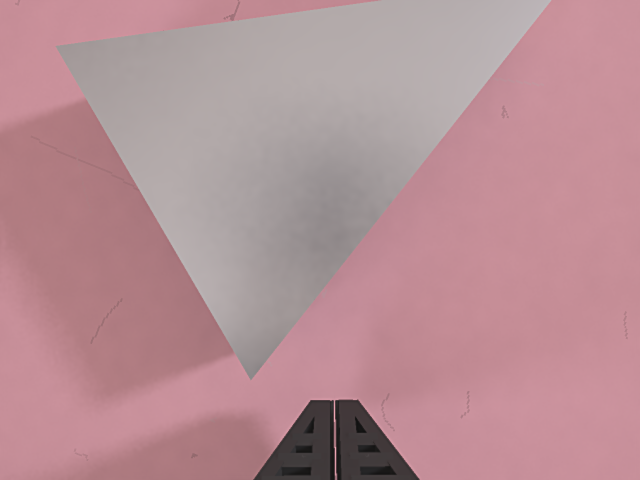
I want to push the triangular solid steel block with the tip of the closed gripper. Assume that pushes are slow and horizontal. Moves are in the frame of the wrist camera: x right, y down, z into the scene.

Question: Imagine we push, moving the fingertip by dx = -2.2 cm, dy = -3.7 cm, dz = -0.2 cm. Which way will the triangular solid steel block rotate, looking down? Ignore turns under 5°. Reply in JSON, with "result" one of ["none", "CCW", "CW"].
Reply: {"result": "CW"}
